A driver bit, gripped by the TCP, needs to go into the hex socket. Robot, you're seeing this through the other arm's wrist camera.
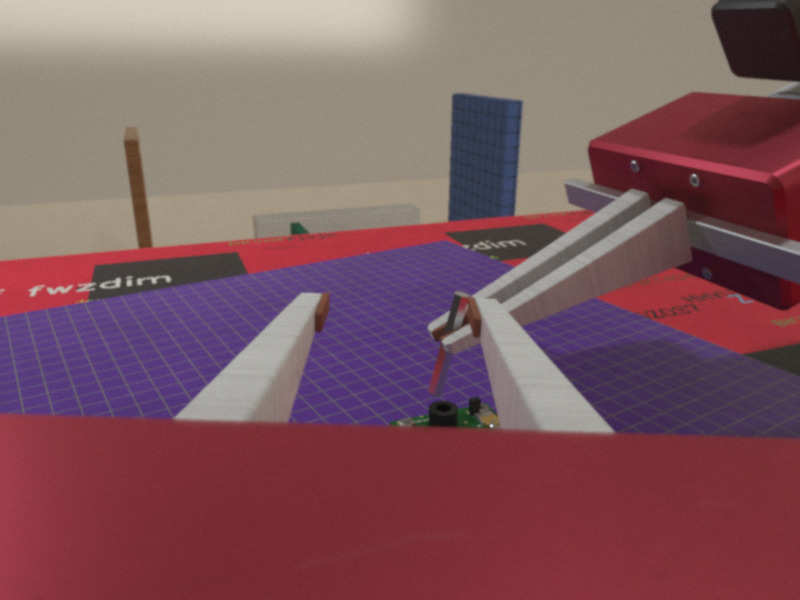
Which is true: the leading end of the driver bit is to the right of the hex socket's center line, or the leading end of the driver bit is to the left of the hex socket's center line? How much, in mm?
3.7 mm left
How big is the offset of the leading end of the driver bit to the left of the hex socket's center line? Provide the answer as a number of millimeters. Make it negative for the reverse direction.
3.7
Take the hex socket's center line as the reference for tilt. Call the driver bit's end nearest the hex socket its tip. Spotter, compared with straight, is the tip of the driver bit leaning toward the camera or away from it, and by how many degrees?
Toward the camera, 7°
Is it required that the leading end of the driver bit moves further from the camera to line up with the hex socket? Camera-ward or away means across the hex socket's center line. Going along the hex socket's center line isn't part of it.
Yes
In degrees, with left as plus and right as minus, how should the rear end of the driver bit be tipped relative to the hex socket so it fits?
+13°
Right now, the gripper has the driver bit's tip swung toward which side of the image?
Left
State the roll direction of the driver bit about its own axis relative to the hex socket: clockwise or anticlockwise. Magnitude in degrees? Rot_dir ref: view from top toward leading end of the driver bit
Unclear from this view: probably between 15 degrees clockwise and 14 degrees anticlockwise. A closer look or another angle would help.
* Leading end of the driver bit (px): [434, 393]
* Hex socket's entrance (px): [443, 407]
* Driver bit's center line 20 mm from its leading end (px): [447, 346]
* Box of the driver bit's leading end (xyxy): [427, 390, 441, 396]
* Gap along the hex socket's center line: 7.2 mm
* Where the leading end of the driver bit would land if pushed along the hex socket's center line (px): [434, 409]
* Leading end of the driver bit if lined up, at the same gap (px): [443, 391]
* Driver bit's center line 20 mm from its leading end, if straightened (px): [435, 347]
